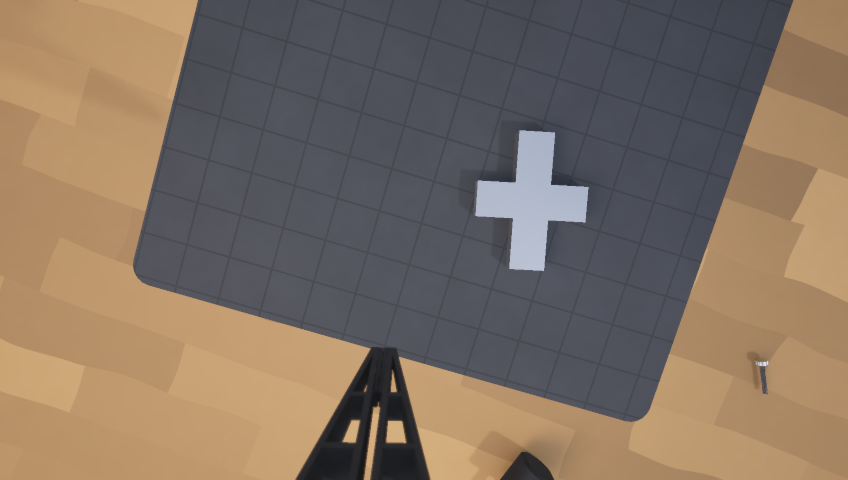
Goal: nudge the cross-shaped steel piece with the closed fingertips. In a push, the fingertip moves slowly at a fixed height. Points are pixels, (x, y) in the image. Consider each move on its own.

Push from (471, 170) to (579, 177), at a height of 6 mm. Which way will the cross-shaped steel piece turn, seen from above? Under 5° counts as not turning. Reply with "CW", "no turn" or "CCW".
CW

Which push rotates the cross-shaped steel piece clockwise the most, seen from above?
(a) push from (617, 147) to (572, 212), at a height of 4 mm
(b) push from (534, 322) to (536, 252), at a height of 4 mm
(a)

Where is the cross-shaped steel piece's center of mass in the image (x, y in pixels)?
(529, 201)

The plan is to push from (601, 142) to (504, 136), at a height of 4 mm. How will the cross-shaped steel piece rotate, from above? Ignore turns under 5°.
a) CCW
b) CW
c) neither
a

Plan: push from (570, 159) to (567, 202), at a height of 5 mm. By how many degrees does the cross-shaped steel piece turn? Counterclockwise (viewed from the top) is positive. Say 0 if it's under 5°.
-18

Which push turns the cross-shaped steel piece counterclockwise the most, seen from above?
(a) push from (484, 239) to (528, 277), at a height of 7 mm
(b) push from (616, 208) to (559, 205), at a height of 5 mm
(a)
